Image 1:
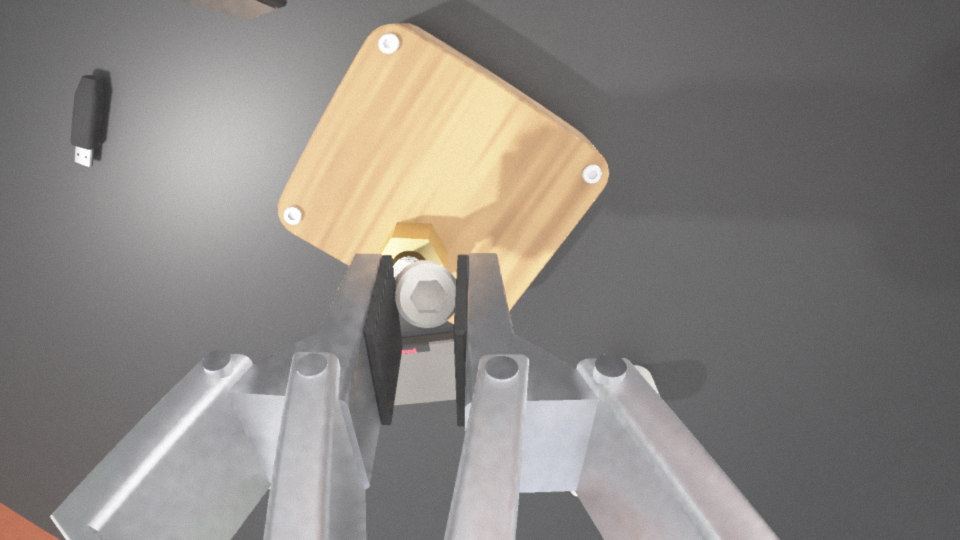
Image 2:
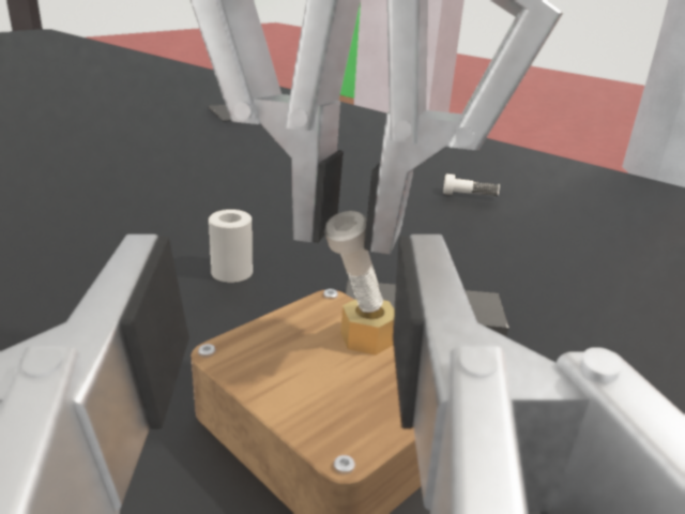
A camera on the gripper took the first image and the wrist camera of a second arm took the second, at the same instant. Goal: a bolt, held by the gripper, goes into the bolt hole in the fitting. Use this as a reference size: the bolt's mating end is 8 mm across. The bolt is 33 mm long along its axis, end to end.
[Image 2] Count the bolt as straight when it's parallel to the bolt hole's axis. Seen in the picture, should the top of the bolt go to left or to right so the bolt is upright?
right

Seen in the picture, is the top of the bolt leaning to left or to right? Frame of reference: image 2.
left

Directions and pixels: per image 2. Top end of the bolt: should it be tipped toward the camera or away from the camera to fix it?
away
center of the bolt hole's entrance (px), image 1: (409, 267)
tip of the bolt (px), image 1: (408, 272)
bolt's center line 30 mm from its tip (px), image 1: (425, 293)
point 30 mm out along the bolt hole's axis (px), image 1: (393, 332)
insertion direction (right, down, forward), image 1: [0.00, -0.45, 0.89]
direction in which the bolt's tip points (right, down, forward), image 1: [-0.24, -0.14, 0.96]
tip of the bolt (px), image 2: (370, 303)
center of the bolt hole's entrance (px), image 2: (370, 311)
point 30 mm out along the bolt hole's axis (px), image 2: (378, 225)
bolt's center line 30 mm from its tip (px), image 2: (347, 232)
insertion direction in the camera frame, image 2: [-0.06, 0.88, 0.47]
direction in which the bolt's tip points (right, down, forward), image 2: [0.25, 0.71, 0.65]
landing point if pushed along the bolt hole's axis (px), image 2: (370, 311)
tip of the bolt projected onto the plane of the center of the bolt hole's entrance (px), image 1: (409, 266)
